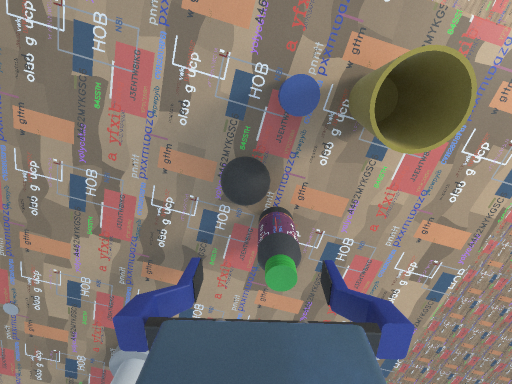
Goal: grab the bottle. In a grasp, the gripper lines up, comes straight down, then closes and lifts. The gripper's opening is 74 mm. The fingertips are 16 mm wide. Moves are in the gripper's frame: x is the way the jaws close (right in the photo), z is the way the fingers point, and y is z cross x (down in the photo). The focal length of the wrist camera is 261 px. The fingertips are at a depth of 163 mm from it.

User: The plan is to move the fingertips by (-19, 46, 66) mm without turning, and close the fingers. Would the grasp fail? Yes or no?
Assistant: Yes

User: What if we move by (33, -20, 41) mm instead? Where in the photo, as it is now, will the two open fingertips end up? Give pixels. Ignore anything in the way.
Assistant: (257, 212) and (357, 213)

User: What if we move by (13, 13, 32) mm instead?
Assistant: (230, 256) and (328, 258)

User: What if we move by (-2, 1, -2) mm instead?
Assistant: (199, 270) and (318, 273)
